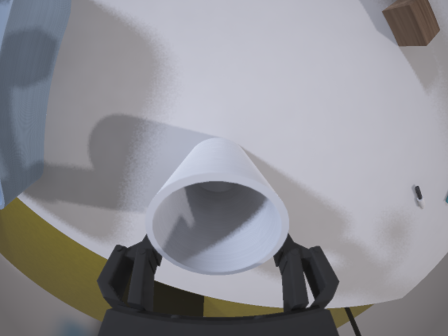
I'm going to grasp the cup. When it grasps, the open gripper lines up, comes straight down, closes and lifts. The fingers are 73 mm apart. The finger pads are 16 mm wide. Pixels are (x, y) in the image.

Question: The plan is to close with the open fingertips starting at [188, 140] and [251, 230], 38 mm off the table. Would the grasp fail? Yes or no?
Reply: No
